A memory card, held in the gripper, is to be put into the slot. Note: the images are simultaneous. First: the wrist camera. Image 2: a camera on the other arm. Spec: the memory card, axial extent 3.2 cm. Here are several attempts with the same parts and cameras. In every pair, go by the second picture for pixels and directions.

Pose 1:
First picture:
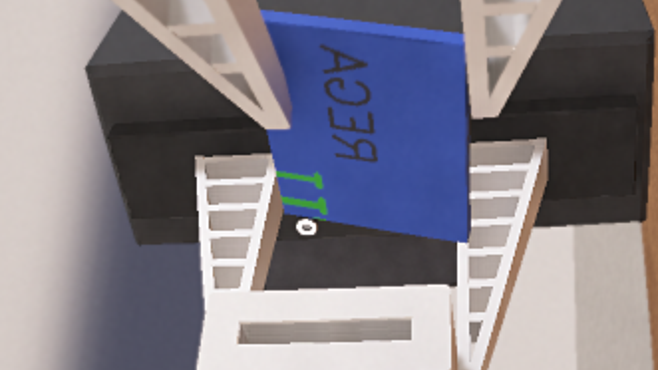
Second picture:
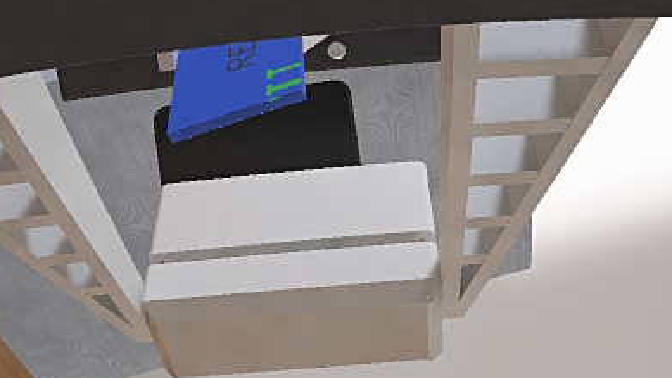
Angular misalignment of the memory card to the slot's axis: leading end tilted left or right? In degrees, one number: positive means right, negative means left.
+3
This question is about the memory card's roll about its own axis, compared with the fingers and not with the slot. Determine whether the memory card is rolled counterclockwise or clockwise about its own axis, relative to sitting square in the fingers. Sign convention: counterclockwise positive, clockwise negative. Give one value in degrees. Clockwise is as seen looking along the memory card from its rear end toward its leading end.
-13
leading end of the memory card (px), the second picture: (235, 117)

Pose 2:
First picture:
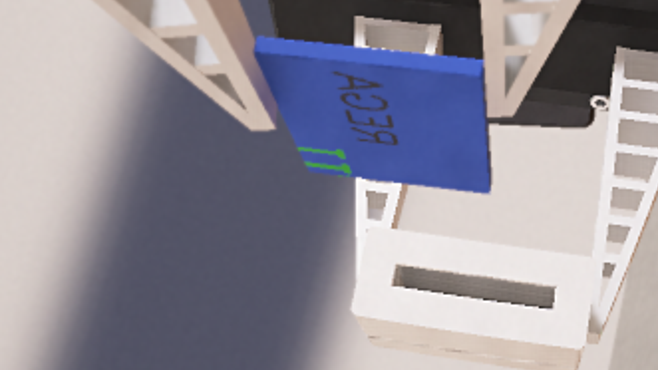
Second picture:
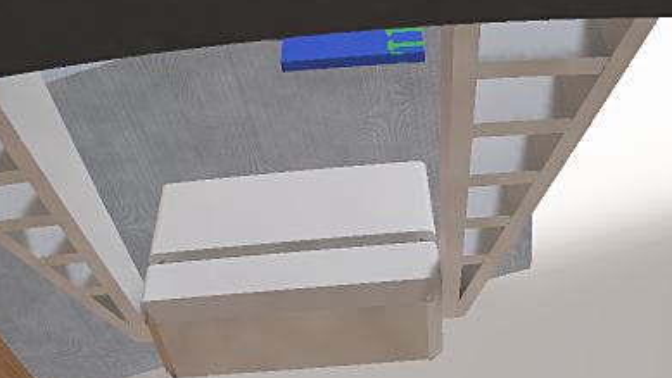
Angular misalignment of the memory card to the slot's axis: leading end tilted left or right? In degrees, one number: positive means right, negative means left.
0
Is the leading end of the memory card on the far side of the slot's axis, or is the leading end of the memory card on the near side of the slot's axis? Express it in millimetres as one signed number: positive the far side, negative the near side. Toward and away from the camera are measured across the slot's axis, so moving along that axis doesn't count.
-5.3
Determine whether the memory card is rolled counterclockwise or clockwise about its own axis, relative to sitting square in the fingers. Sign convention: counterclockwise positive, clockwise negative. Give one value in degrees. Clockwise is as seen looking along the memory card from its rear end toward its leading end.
-11
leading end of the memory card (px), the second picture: (353, 62)

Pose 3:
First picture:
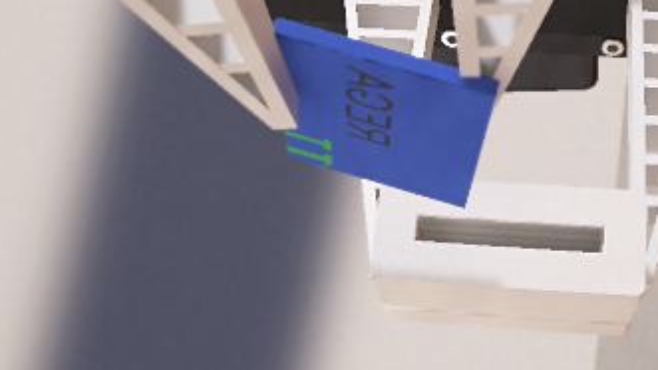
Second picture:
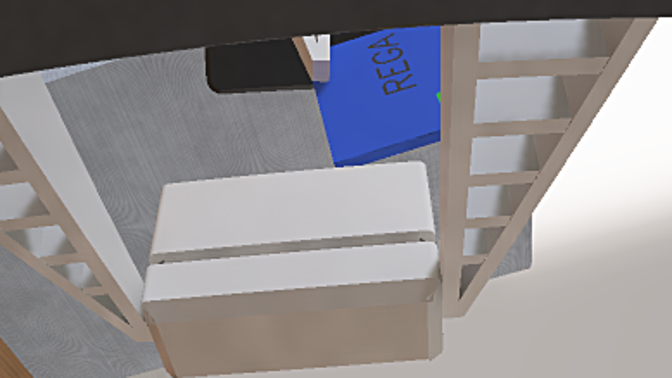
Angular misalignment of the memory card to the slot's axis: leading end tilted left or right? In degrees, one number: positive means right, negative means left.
+8
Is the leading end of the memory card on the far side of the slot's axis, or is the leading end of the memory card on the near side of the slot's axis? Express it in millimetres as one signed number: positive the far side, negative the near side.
-4.2
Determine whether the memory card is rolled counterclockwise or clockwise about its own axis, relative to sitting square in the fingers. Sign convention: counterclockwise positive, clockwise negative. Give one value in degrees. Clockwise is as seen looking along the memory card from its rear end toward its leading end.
-18
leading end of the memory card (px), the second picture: (413, 144)

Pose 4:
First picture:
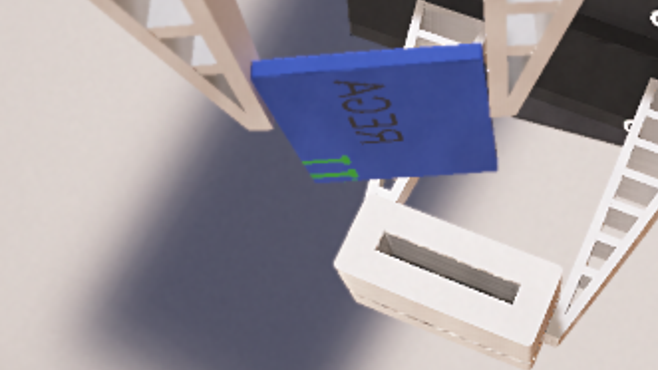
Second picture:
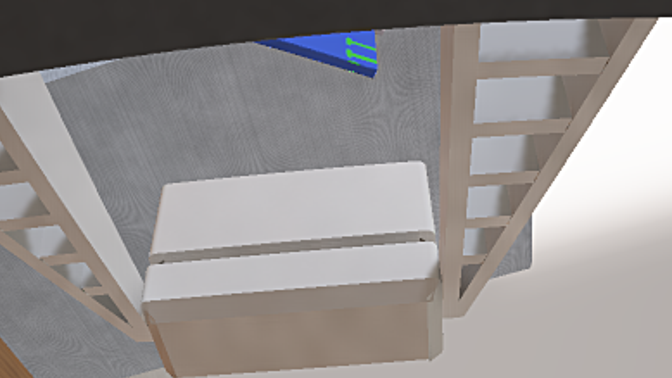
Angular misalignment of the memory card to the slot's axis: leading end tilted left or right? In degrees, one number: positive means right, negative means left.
-1
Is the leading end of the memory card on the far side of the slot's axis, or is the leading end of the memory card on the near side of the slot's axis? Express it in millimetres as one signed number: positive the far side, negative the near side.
+0.5
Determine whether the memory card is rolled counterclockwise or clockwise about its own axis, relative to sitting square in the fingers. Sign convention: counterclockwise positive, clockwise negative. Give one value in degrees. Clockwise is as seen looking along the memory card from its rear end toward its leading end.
0
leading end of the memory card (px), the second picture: (313, 55)

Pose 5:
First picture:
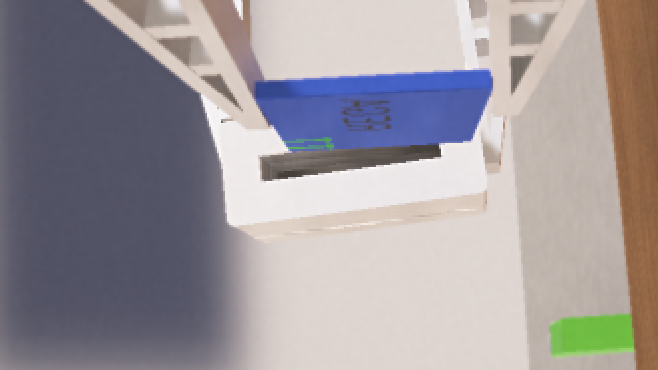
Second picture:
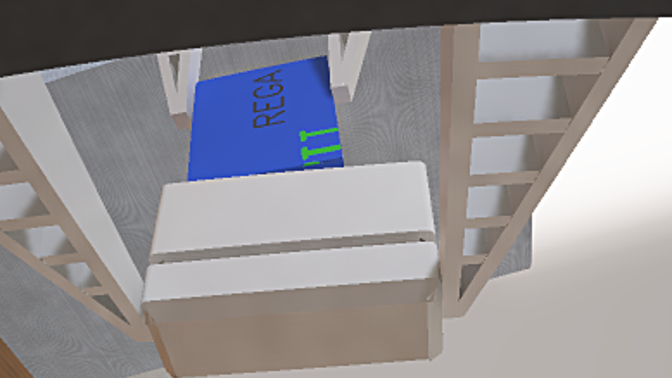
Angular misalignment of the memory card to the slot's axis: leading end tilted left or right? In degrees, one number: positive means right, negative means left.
+4
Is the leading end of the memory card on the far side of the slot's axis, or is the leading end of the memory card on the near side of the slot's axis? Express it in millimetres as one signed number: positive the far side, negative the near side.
+0.8
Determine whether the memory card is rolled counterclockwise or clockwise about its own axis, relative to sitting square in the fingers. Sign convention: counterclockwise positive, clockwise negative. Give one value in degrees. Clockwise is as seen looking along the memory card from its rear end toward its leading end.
+1
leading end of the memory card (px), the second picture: (265, 178)

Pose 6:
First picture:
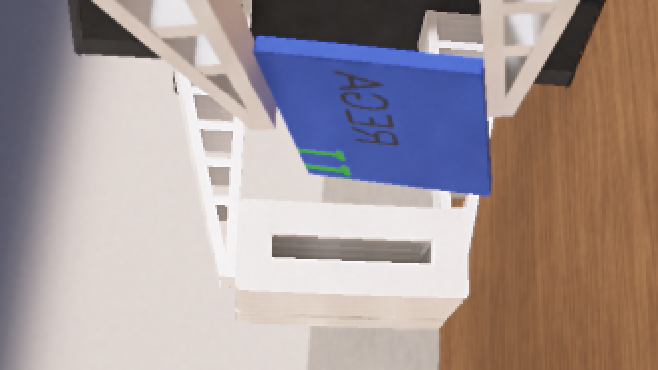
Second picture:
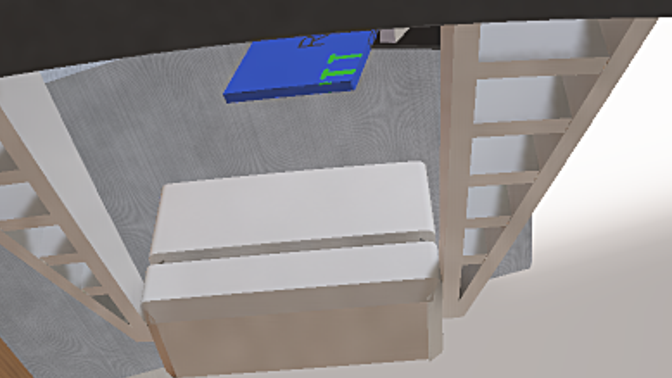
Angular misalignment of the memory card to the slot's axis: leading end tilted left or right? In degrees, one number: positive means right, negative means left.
-15
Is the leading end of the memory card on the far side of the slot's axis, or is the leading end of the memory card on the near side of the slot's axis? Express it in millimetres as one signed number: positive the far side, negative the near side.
+0.3
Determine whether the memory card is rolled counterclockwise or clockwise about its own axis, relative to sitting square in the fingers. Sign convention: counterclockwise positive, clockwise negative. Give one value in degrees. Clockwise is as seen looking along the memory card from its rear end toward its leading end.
-11
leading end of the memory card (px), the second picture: (286, 92)
